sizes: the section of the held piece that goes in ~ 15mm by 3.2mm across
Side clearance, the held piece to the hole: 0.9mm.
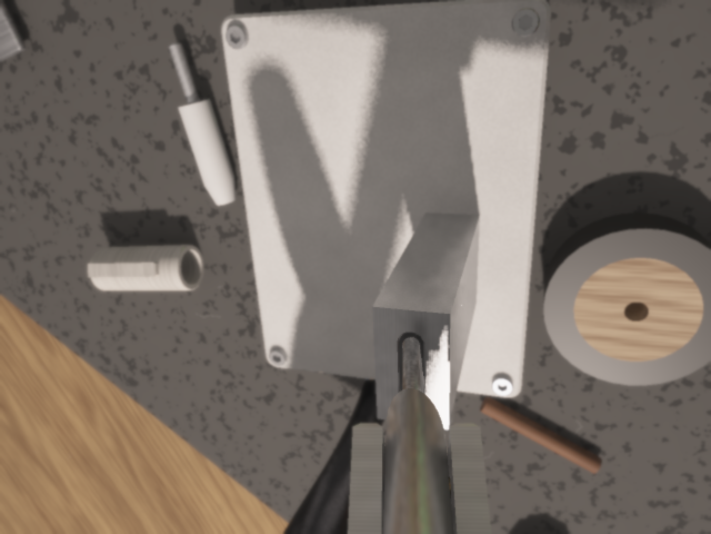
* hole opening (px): (411, 369)
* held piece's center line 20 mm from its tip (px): (416, 449)
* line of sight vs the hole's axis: 36°
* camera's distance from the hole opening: 11.5 cm
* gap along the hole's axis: 2.8 mm
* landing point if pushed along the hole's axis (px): (417, 358)
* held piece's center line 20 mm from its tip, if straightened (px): (389, 435)
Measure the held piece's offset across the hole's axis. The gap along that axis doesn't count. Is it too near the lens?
Yes
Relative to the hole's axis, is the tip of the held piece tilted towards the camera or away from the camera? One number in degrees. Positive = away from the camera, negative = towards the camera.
-3
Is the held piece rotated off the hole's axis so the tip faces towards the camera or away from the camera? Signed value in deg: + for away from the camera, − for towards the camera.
-3
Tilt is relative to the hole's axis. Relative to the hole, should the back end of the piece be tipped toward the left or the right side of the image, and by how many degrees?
Toward the left side, 14 degrees
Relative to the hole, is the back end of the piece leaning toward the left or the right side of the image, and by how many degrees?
Toward the right side, 14 degrees
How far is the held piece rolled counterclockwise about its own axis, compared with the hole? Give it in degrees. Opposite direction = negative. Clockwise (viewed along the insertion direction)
5
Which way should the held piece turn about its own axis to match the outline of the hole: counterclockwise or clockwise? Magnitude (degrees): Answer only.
5° clockwise
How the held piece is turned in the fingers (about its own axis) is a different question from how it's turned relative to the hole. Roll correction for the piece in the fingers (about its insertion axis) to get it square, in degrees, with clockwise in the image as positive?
5°
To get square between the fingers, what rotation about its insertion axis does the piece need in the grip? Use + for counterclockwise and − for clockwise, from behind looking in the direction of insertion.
-5°
